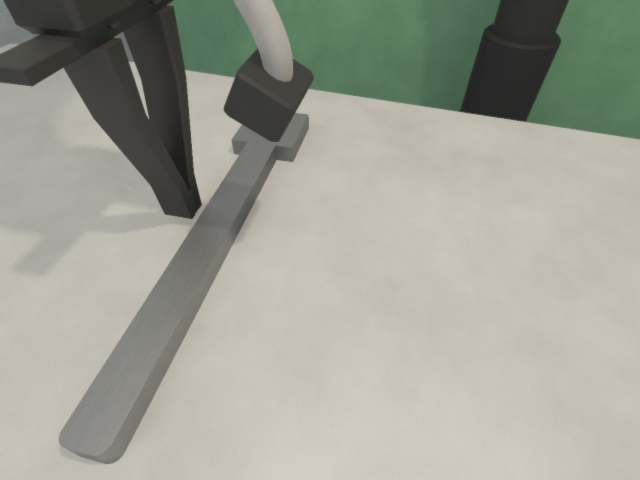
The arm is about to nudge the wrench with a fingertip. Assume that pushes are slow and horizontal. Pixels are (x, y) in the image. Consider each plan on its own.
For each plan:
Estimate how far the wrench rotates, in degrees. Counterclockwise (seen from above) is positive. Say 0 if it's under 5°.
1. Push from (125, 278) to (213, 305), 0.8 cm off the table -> 17
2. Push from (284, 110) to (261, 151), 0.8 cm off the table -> 0
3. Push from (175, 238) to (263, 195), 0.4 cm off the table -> 0
